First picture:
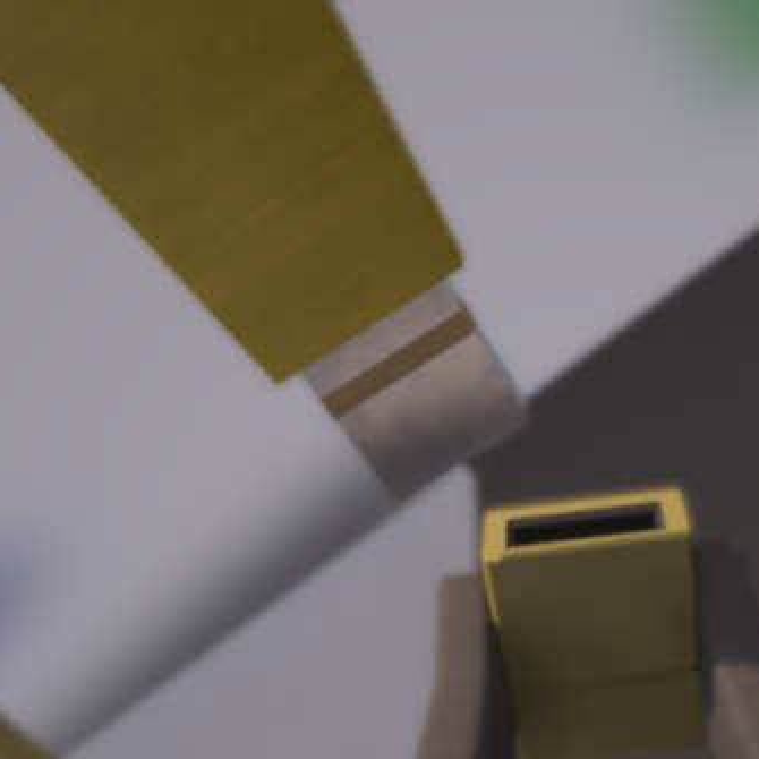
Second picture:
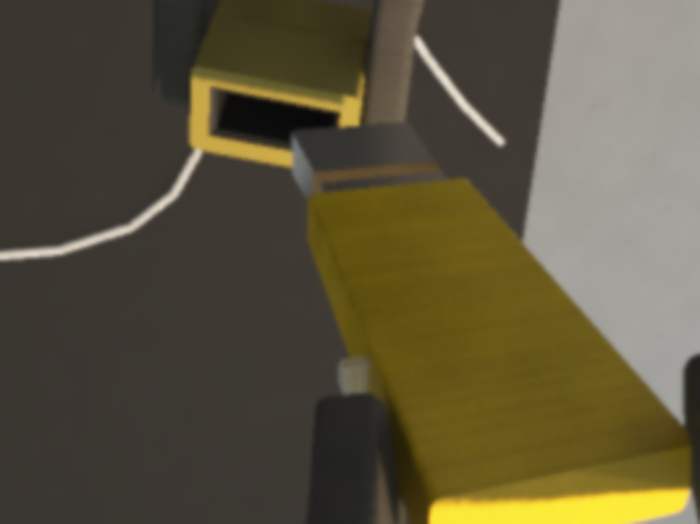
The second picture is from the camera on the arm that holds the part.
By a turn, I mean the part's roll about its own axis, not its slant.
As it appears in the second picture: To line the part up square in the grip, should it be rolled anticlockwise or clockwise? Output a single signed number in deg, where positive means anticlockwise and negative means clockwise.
+14
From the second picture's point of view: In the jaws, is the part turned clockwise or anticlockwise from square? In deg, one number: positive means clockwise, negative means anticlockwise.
+14
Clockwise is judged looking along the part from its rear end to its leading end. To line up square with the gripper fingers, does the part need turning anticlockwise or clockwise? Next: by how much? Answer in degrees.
14° anticlockwise
